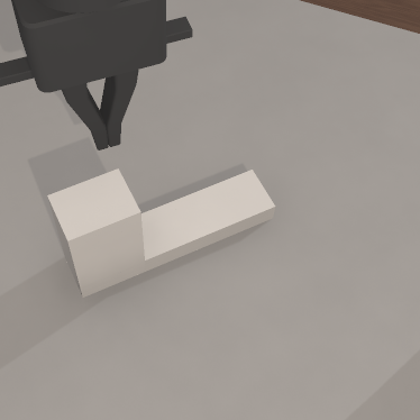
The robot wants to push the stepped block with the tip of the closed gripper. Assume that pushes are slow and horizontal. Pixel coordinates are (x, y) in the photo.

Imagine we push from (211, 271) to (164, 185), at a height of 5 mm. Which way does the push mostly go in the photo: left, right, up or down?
up

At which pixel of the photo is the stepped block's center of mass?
(132, 230)

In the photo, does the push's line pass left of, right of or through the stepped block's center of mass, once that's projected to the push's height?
Right of it

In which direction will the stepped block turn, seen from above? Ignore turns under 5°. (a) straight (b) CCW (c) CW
b
